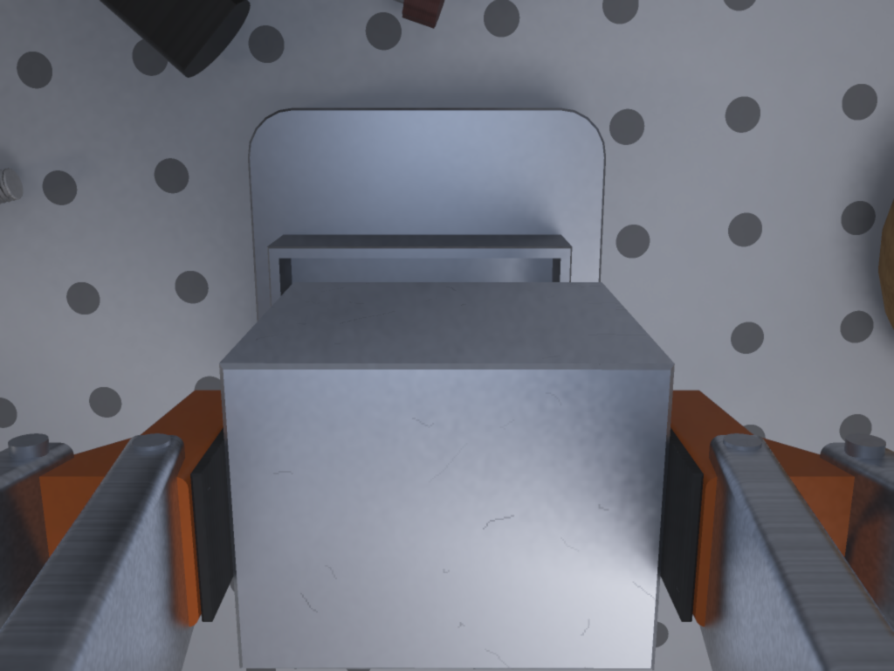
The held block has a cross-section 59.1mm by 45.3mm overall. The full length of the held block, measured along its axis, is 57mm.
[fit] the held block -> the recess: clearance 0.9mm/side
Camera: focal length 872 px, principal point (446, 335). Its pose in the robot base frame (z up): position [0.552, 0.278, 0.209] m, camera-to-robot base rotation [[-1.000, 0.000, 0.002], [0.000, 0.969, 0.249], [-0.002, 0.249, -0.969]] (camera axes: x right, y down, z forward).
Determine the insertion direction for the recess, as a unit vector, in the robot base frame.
[0.00, 0.00, -1.00]

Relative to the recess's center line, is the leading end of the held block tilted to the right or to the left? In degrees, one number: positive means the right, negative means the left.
0

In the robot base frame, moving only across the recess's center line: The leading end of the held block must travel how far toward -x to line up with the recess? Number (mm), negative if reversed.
-6.1

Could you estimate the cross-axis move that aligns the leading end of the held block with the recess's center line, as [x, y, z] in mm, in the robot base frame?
[6.1, -0.3, 0.0]
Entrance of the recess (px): (420, 362)
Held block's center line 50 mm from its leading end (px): (446, 502)

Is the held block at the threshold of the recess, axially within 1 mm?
No
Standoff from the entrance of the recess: 21.2 mm
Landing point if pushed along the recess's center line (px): (447, 363)
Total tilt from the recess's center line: 0°
